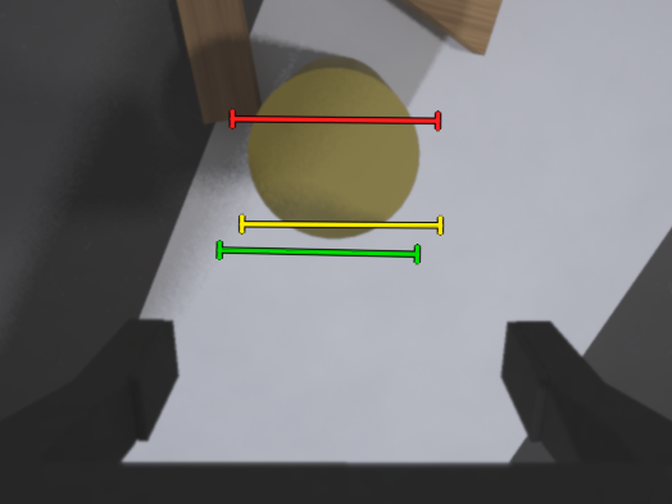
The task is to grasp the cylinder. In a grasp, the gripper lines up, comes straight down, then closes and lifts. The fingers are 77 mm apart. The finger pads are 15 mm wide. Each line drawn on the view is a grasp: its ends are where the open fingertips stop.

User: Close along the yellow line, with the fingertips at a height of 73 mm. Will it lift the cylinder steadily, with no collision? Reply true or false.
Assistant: false
